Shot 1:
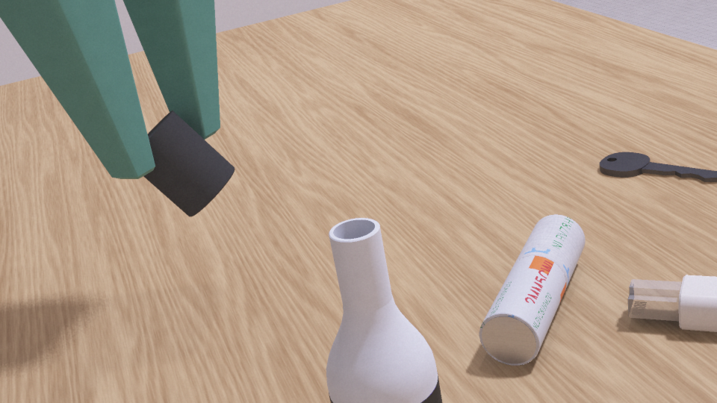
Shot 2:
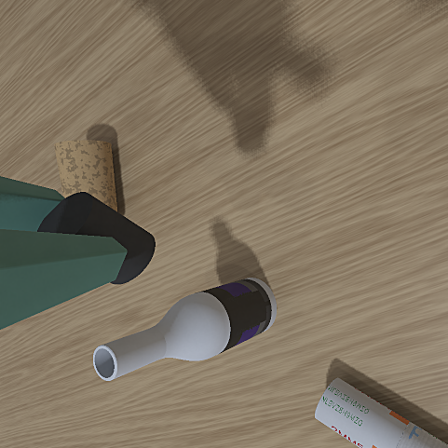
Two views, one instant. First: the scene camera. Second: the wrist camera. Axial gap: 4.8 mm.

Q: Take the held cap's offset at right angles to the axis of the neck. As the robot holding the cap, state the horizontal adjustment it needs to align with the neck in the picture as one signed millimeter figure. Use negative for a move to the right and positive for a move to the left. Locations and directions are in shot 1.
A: -31.0 mm
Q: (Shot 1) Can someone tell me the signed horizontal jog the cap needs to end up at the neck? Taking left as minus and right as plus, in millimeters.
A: +31.0 mm
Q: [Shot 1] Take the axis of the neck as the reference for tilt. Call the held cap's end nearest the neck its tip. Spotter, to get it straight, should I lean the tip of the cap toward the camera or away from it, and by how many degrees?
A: Away from the camera, 8°
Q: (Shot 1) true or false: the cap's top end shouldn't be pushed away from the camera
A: true
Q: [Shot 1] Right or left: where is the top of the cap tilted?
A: left
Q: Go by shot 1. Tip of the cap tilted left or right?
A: Right
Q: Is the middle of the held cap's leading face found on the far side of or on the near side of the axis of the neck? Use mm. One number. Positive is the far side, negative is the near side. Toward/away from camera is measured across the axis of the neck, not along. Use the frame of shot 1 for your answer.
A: 29.0
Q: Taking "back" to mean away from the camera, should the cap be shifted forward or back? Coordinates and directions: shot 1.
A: forward
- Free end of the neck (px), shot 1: (354, 229)
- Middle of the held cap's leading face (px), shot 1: (212, 192)
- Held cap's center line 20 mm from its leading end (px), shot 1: (152, 138)
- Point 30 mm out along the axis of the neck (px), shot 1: (330, 105)
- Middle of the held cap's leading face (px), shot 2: (131, 257)
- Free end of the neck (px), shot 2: (104, 363)
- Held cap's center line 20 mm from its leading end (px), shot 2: (67, 222)
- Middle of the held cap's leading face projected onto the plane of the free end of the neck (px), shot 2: (146, 255)
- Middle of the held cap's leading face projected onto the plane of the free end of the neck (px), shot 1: (216, 209)
